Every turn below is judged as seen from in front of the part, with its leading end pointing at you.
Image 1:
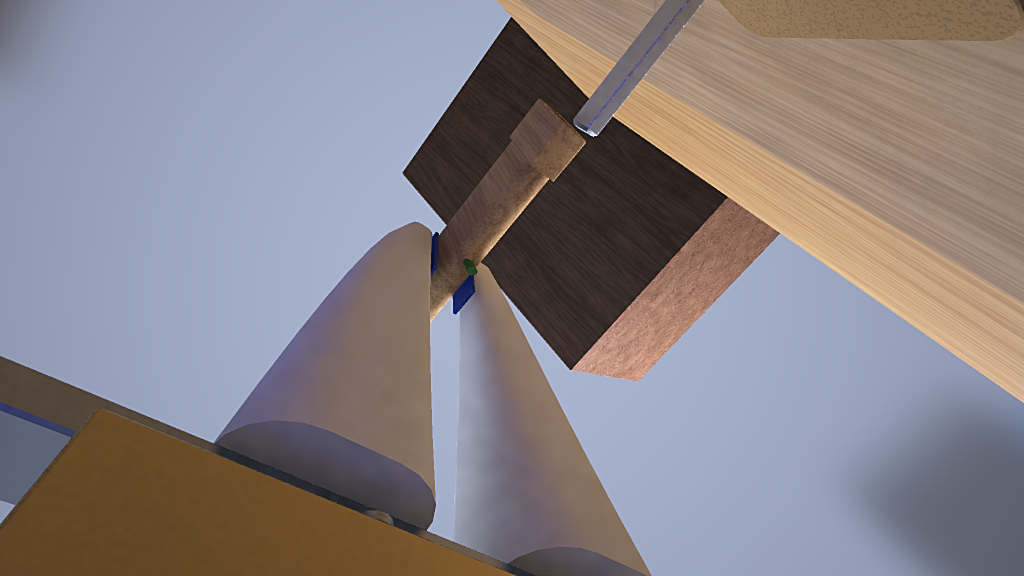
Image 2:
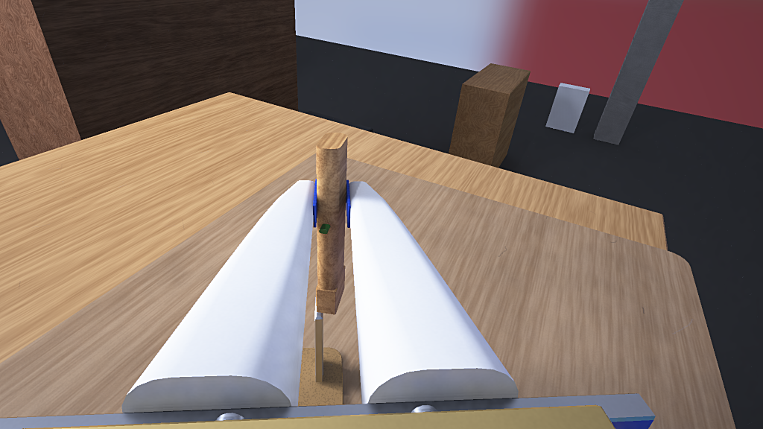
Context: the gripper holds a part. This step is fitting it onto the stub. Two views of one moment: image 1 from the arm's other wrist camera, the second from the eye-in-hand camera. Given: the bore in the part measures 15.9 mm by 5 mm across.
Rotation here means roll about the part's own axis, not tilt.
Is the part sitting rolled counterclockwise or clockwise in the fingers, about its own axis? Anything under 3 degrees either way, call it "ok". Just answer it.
Counterclockwise
